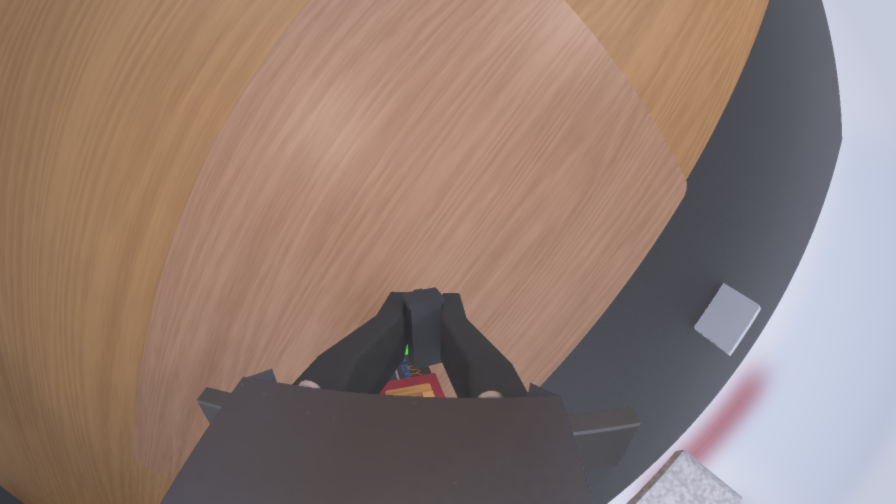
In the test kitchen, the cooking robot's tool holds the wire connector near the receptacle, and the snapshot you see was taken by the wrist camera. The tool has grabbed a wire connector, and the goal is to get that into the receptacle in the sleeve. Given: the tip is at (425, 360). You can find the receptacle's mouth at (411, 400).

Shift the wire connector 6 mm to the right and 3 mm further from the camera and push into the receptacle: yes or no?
No. That move goes the wrong way. Tilt the wire connector's tail end 3 degrees nearer to the camera, pivoting on its tip. Twist it 5 degrees clockwise, as seen from its tail end. Shift the wire connector 6 mm to the left and 3 mm further from the camera. Then slide it straight in.

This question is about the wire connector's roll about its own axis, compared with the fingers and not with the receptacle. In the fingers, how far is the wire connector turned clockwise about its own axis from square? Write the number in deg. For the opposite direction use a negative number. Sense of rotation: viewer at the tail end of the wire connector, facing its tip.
-24

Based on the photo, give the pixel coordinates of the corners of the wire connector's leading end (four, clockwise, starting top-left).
(408, 357), (434, 351), (442, 363), (414, 369)

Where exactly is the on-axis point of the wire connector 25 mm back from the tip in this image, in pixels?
(422, 301)

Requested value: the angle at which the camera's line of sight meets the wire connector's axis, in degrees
51 degrees

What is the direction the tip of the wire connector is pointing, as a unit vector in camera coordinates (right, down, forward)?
[-0.01, 0.93, 0.36]

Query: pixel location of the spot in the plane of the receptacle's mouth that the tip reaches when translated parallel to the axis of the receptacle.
(427, 405)

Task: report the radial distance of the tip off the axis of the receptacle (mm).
7 mm
